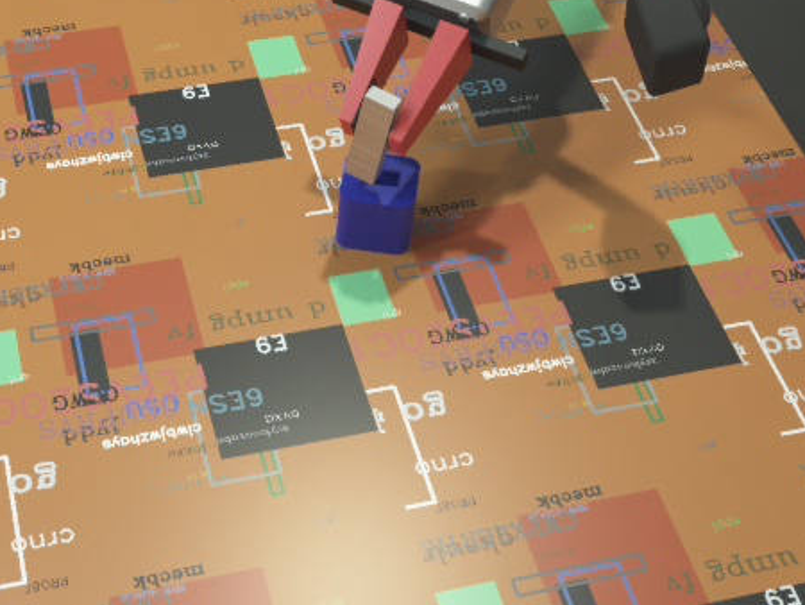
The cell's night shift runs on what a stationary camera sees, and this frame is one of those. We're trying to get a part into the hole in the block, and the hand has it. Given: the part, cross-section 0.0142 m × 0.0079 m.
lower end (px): (361, 173)
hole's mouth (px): (381, 176)
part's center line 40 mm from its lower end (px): (380, 107)
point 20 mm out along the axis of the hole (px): (384, 144)
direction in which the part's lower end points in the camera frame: [-0.17, 0.60, 0.78]
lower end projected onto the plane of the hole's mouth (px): (360, 187)

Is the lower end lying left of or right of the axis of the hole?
left

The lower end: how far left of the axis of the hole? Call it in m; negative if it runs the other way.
0.0089

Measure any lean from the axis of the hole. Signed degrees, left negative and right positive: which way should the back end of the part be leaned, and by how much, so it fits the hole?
-8°

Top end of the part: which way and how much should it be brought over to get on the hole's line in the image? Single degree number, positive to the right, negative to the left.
-8°

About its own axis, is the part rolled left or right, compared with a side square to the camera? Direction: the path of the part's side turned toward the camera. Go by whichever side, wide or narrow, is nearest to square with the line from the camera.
left

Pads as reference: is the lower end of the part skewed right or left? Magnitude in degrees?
left, 7 degrees

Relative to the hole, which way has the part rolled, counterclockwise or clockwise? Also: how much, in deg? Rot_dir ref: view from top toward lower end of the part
clockwise, 19 degrees

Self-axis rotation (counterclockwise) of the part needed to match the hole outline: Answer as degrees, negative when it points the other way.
19

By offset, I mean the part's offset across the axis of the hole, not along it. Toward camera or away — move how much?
8.3 mm away from the camera.
